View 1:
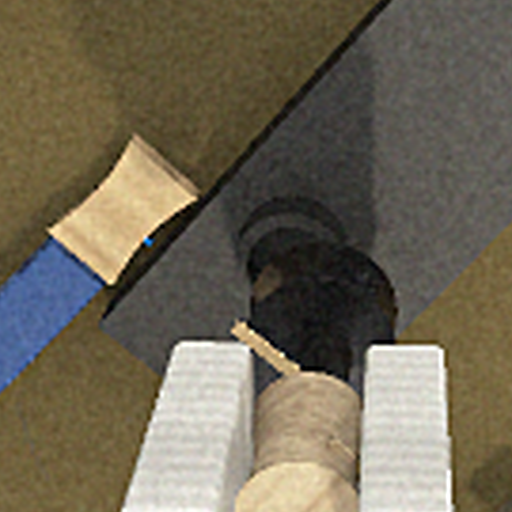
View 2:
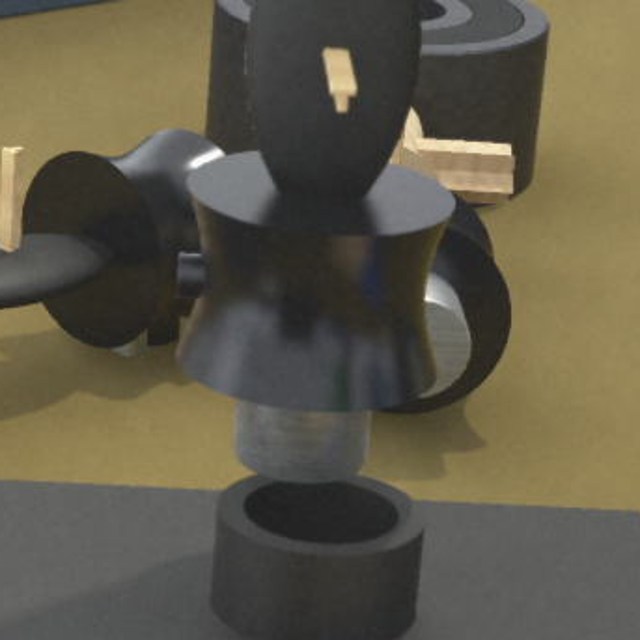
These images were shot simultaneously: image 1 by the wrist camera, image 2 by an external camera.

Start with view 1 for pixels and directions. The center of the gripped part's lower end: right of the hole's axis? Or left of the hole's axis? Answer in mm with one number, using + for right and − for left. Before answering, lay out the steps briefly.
Tip at [326, 289], hole at [289, 267]
Gap along the axis ≈ 1.8 mm
Pushed straight in, it lands at [326, 284]
Its miss has a component of 39.6 px right
Scale that way ≈ 7.58 px/mm
Offset = 39.6 / 7.58 = 5.2 mm
Answer: 5.2
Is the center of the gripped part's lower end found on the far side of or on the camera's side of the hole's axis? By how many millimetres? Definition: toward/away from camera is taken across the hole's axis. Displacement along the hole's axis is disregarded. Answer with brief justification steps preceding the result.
View 1: tip at [326, 289], hole at [289, 267]
View 2: tip at [299, 456], hole at [321, 510]
Let g be the gap along the axis, d the offset away from view 1's camera, and s the offset to the right in view 1
s ≈ 5.2 mm
In view 1 it looks 2.0 mm out along the axis: 0.36 g + 0.93 d - 0.03 s = 2.0
In view 2 it looks 3.8 mm out along the axis: 0.91 g + 0.25 d + 0.32 s = 3.8
Solving: g = 1.9 mm, d = 1.6 mm
Answer: 1.6 mm to the far side
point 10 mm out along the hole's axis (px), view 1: [284, 295]
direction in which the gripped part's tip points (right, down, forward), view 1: [0.01, -0.39, 0.92]
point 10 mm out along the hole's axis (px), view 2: [332, 381]
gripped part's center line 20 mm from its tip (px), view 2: [321, 195]
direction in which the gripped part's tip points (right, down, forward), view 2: [-0.11, 0.92, 0.38]
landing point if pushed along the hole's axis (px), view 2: [297, 479]
